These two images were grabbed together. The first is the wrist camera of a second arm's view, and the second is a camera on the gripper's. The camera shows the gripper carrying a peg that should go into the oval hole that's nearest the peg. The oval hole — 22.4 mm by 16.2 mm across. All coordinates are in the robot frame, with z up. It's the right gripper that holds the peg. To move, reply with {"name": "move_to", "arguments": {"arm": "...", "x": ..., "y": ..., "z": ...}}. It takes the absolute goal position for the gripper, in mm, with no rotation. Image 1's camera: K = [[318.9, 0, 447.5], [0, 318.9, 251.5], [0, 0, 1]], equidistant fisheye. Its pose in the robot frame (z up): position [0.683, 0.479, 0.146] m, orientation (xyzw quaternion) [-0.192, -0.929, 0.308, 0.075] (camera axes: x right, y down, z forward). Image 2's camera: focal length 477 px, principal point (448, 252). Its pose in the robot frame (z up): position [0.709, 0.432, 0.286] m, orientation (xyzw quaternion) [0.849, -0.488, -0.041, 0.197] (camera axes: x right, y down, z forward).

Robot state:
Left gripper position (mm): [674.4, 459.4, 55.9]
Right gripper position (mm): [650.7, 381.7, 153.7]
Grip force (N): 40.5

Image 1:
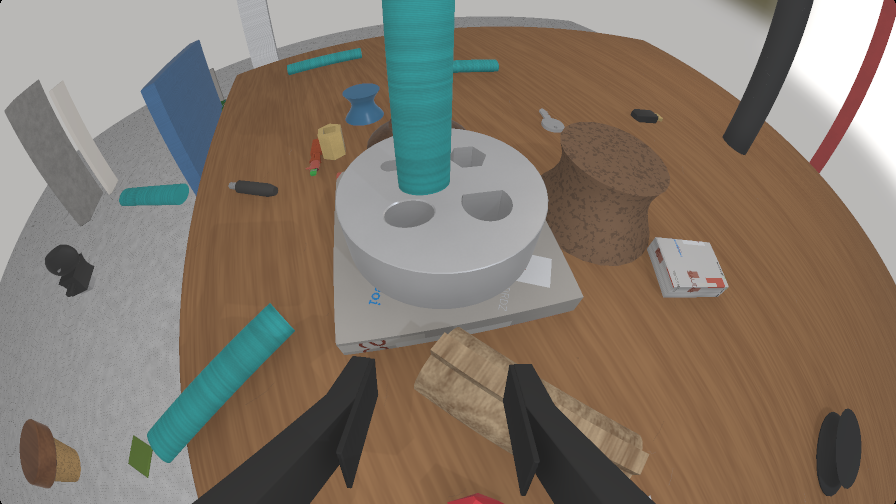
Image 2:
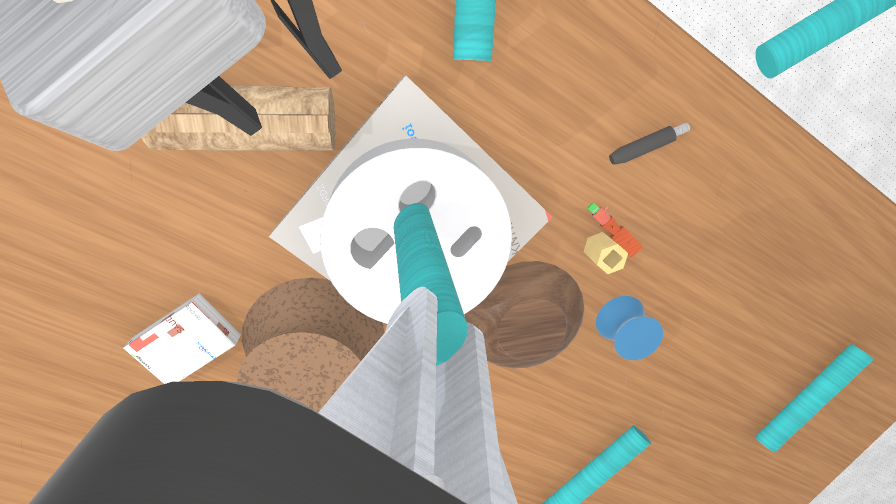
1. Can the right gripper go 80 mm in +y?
{"name": "move_to", "arguments": {"arm": "right", "x": 650.7, "y": 461.7, "z": 153.7}}

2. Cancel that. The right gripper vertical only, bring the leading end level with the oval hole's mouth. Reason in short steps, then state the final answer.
Now at [650.7, 381.7, 153.7]
Move by [0.0, 0.0, -14.6]
x: 650.7 + 0.0 = 650.7
y: 381.7 + 0.0 = 381.7
z: 153.7 - 14.6 = 139.1
So: {"name": "move_to", "arguments": {"arm": "right", "x": 650.7, "y": 381.7, "z": 139.1}}
